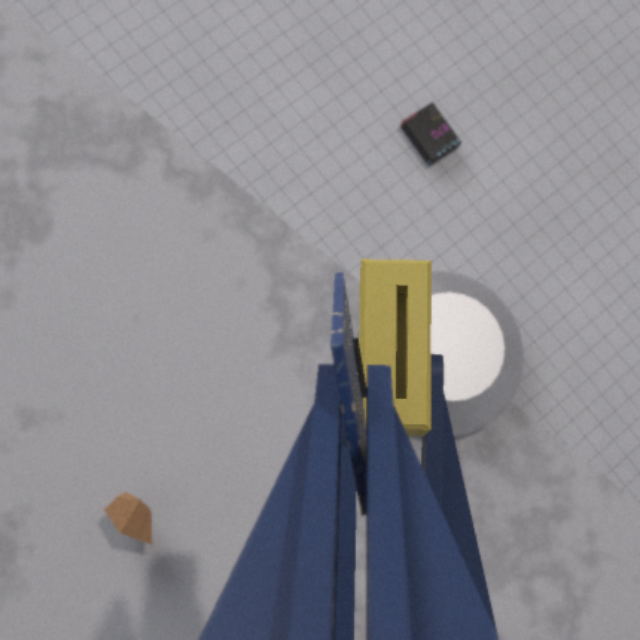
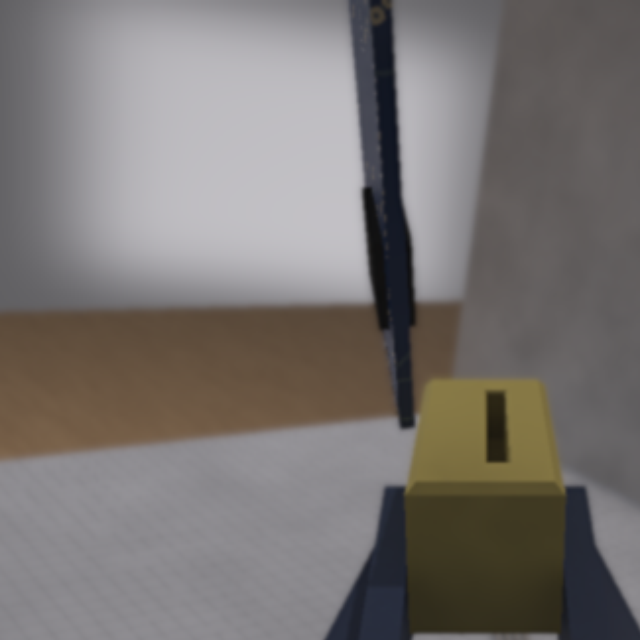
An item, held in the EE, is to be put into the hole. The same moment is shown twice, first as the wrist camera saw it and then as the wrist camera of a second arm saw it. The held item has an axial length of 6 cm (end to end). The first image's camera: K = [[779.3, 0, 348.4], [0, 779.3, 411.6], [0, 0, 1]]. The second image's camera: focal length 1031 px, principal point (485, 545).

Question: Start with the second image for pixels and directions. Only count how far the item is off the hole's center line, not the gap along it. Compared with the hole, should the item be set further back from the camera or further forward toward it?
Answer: Further forward

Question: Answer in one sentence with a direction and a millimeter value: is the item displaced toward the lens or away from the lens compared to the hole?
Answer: It is displaced 0.9 mm away from the lens.

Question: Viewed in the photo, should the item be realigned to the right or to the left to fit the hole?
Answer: Right

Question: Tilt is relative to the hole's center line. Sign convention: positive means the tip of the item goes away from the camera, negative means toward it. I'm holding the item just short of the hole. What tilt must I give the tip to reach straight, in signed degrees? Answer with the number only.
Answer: -26

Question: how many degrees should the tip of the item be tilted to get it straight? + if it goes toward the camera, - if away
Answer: +26°

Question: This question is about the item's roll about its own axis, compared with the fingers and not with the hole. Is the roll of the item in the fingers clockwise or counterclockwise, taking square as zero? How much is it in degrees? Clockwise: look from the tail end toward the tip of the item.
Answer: counterclockwise, 10 deg

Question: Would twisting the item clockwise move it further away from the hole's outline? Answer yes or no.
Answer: No

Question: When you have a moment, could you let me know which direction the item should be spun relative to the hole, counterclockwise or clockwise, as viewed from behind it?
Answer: Clockwise
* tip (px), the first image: (348, 330)
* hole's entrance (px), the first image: (401, 341)
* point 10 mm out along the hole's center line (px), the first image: (405, 331)
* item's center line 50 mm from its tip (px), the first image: (351, 408)
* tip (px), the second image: (392, 353)
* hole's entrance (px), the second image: (496, 422)
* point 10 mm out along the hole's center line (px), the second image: (497, 332)
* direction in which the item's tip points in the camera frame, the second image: [-0.01, 0.63, 0.77]
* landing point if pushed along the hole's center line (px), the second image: (395, 421)
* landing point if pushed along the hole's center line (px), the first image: (348, 338)

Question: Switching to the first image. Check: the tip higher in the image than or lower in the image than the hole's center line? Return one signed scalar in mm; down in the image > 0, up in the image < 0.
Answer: -0.6

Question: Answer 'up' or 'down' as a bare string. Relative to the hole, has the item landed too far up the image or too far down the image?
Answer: up
